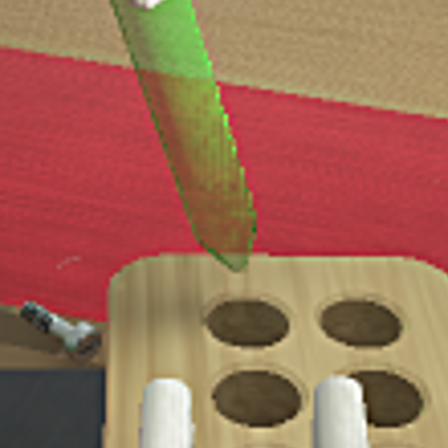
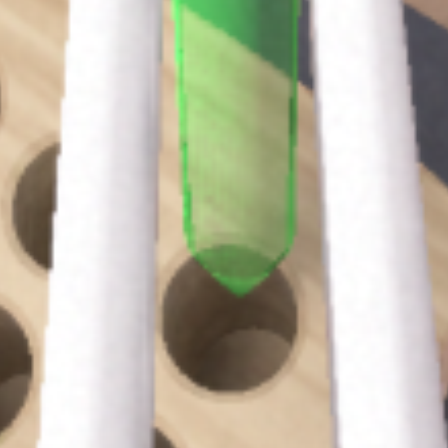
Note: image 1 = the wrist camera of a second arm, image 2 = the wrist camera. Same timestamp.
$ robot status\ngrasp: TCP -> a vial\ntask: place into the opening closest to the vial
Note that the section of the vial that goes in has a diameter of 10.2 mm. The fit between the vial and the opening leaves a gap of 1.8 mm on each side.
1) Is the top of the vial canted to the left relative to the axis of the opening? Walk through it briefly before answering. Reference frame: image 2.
Tip at (240, 281)
30 mm back along its center line: (237, 89)
If it were straight, that would be at (218, 203)
The difference has a component of 19.3 px to the right
At about 11.94 px/mm, that's 19.3 / 11.94 = 1.6 mm
Its top leans asin(1.6 / 30) = 3° that way, so its tip points to the left
=> no
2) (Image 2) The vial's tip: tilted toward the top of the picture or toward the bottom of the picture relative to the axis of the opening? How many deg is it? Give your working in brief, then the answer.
Tip at (240, 281)
30 mm back along its center line: (237, 89)
If it were straight, that would be at (218, 203)
The difference has a component of 119.5 px toward the top of the picture
At about 12.28 px/mm, that's 119.5 / 12.28 = 9.7 mm
Its top leans asin(9.7 / 30) = 19° that way, so its tip points toward the bottom of the picture
=> 19° down
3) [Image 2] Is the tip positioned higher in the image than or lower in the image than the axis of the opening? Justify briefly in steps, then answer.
Tip at (240, 281), opening at (228, 315)
Gap along the axis ≈ 9.7 mm
Pushed straight in, it lands at (245, 302)
Its miss has a component of 12.5 px toward the top of the picture
Scale that way ≈ 10.88 px/mm
Offset = 12.5 / 10.88 = 1.1 mm
=> higher
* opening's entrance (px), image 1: (248, 318)
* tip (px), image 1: (239, 267)
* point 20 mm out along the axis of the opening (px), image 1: (255, 216)
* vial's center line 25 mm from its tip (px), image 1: (200, 151)
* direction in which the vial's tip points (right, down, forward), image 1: [0.25, 0.70, 0.66]
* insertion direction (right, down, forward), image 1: [-0.04, 0.83, 0.56]
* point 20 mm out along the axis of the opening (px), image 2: (214, 271)
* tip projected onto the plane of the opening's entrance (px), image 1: (235, 315)
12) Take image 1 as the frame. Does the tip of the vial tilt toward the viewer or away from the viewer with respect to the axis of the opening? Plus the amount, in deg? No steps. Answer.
11° away
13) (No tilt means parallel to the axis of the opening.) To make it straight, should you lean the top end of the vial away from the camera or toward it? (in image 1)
away
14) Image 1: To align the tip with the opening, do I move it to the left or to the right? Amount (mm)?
2.0 mm right
